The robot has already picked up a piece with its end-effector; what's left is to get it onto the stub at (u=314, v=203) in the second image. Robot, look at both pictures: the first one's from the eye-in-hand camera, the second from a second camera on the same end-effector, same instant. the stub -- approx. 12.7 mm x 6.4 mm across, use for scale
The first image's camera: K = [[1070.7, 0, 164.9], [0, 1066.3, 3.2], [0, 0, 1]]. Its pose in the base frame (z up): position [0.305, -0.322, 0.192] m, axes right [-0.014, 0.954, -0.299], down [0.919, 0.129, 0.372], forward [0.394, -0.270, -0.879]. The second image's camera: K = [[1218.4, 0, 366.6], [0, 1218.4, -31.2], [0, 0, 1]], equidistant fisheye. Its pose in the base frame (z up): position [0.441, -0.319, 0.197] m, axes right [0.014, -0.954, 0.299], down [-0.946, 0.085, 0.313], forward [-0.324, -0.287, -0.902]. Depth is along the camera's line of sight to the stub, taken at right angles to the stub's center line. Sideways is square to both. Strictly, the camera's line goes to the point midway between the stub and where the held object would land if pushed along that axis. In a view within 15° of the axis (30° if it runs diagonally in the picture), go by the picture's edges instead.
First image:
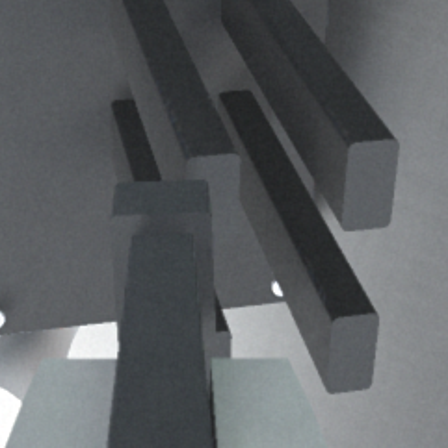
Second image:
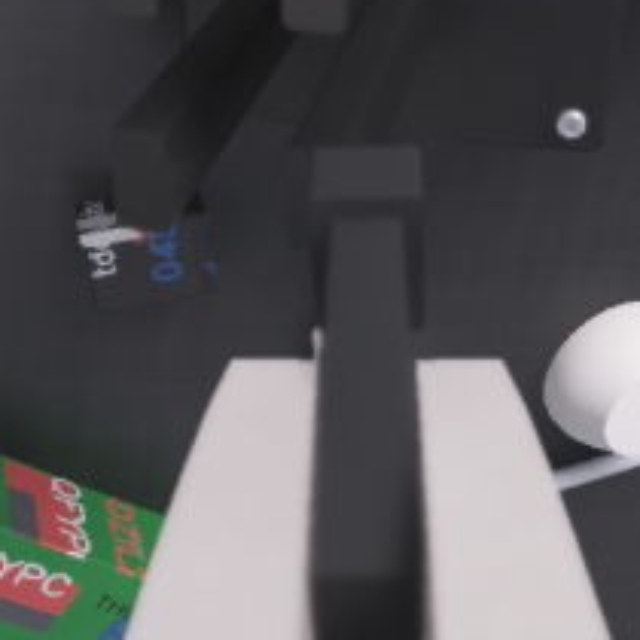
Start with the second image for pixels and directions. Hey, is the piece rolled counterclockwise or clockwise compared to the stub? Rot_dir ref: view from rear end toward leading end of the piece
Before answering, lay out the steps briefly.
Across its leading end, its midline runs from [315, 215] to [421, 211]
Matched to the stub, that would run from [315, 213] to [421, 213]
So it's rolled about 2° counterclockwise
So: counterclockwise
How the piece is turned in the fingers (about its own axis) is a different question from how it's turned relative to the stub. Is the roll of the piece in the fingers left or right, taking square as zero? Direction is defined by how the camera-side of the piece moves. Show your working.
Across its leading end, its midline runs from [315, 215] to [421, 211]
Square in the fingers, that would run from [315, 213] to [421, 213]
So it's rolled about 2° left
So: left
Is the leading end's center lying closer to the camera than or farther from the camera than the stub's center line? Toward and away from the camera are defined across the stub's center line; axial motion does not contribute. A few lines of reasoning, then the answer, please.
The second image: leading end at [368, 213], stub at [314, 203]
The first image: leading end at [164, 247], stub at [212, 201]
Let g be the gap along the axis, d the offset away from the second image's camera, and s the offset to the right in the second image
s ≈ 5.4 mm
In the second image it looks -1.3 mm out along the axis: 0.54 g + 0.84 d - 0.03 s = -1.3
In the first image it looks 2.7 mm out along the axis: 0.59 g - 0.62 d - 0.52 s = 2.7
Solving: g = 4.7 mm, d = -4.4 mm
So: closer
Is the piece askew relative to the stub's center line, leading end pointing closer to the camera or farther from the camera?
closer
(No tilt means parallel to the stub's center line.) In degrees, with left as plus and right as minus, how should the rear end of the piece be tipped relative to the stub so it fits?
+13°
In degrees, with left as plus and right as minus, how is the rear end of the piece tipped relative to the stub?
-13°
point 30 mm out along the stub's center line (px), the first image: [286, 381]
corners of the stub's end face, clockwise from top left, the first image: [186, 157], [240, 152], [236, 243], [184, 248]
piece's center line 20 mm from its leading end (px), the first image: [164, 348]
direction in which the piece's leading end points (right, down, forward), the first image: [0.00, -0.26, 0.97]
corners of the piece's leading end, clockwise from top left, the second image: [309, 147], [419, 143], [422, 274], [321, 277]
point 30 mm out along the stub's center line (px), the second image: [234, 373]
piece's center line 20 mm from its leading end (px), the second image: [368, 354]
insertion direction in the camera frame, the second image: [0.19, -0.32, 0.93]
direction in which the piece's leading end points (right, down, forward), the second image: [0.00, -0.45, 0.89]
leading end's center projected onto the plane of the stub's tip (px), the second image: [377, 190]
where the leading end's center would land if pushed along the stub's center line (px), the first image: [156, 223]
